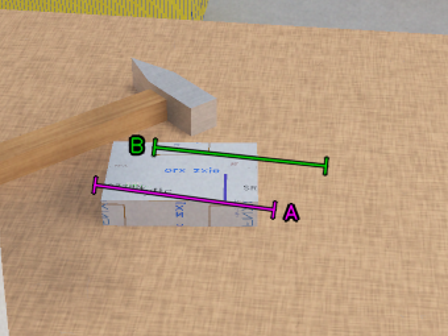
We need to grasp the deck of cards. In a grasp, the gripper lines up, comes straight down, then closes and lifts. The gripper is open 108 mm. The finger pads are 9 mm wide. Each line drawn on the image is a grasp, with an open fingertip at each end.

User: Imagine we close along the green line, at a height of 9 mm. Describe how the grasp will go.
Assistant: It slips out as the fingers close.
